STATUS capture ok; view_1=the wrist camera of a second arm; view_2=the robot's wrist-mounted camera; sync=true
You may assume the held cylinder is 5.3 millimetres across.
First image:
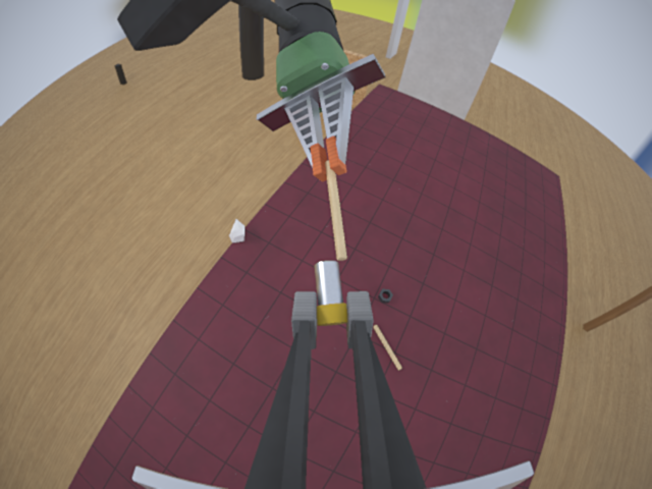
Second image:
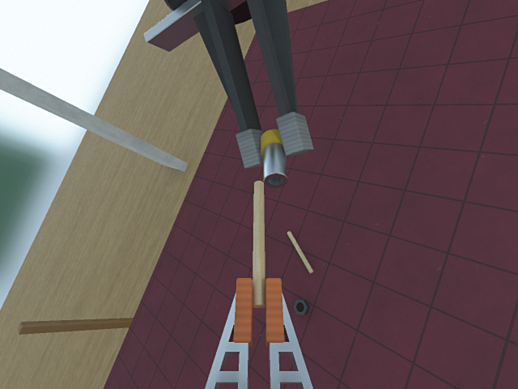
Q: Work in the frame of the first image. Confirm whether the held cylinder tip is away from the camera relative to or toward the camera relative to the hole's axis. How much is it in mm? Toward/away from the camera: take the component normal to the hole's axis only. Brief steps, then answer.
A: The first image: tip at (342, 259), hole at (326, 264)
The second image: tip at (258, 183), hole at (275, 181)
Let g be the gap along the axis, d the offset away from the first image's camera, and s the offset to the right in the first image
s ≈ 8.5 mm
In the first image it looks 1.7 mm out along the axis: 0.96 g - 0.28 d + 0.01 s = 1.7
In the second image it looks 0.8 mm out along the axis: 0.77 g + 0.58 d + 0.24 s = 0.8
Solving: g = 0.8 mm, d = -3.2 mm
Answer: Toward, 3.2 mm

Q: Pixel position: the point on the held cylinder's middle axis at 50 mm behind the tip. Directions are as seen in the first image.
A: (331, 178)

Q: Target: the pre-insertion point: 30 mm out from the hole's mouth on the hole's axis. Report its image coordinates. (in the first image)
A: (321, 213)

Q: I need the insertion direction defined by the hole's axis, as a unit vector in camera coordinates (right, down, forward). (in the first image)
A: [0.10, 0.94, -0.34]

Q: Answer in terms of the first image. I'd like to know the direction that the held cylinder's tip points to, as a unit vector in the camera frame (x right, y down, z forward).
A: [0.10, 0.94, -0.34]

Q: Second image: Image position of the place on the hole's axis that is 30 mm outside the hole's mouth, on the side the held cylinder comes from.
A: (278, 231)

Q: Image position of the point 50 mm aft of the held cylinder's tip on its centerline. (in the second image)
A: (258, 276)

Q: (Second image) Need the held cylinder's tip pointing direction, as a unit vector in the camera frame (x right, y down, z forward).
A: [0.00, -0.80, 0.59]

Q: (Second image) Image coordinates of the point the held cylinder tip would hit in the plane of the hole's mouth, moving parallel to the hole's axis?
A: (258, 182)

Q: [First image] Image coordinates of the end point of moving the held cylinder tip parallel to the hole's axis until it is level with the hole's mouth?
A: (342, 260)
